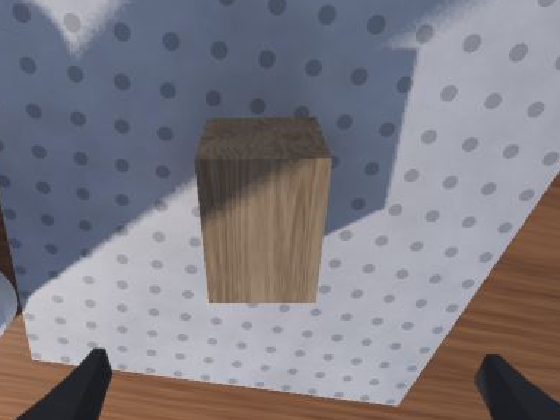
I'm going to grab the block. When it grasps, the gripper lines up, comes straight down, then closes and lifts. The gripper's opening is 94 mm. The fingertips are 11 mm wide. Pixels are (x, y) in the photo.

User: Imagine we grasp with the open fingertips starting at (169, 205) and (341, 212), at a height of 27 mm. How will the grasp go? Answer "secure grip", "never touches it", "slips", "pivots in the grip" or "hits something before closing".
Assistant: secure grip
